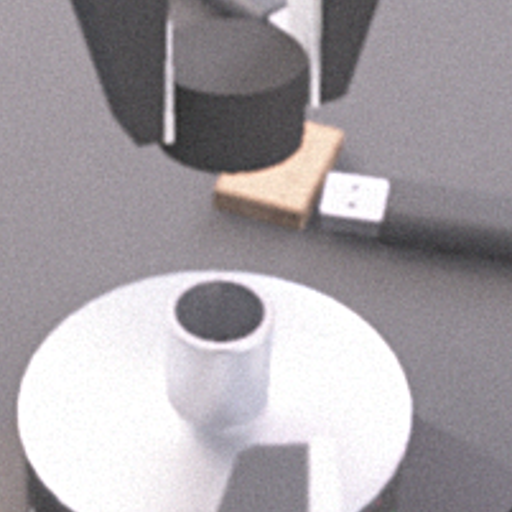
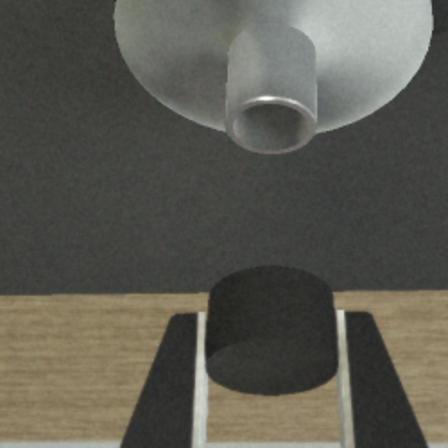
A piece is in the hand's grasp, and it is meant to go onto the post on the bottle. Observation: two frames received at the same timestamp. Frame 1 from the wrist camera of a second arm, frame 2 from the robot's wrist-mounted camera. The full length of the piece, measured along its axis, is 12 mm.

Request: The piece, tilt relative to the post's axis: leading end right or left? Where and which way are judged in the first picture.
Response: right
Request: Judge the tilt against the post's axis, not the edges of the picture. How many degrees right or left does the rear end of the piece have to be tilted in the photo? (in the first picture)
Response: 2° right.
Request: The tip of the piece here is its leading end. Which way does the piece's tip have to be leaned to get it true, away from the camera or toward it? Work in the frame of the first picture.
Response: Away
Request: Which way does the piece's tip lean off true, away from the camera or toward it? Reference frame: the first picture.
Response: Toward
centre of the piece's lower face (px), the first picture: [230, 136]
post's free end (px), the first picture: [219, 310]
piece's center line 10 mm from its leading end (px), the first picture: [230, 70]
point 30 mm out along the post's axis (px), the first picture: [224, 150]
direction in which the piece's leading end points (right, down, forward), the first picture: [-0.06, 0.79, 0.61]
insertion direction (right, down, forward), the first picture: [-0.10, 0.70, 0.71]
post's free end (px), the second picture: [271, 128]
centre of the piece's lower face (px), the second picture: [271, 299]
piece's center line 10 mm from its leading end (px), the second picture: [271, 356]
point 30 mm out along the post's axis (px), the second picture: [268, 282]
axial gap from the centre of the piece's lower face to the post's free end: 33 mm
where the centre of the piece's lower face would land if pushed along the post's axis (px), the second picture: [273, 130]
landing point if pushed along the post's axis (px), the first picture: [225, 312]
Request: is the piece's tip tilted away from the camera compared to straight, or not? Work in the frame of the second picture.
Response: yes
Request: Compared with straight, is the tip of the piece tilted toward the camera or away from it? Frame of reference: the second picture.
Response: The tip is tilted 7° away from the camera.
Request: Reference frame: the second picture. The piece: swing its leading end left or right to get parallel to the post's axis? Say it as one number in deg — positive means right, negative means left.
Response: 2
